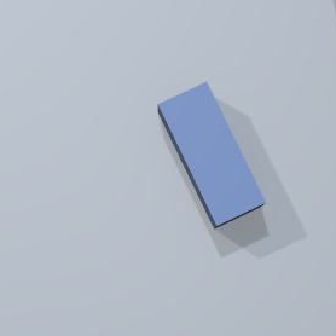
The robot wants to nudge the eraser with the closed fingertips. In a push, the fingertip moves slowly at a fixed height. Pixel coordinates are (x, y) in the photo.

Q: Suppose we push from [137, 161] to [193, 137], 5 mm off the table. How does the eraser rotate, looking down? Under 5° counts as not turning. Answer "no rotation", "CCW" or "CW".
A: CW

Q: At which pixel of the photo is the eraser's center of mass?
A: [210, 156]

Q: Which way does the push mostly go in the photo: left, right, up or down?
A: right
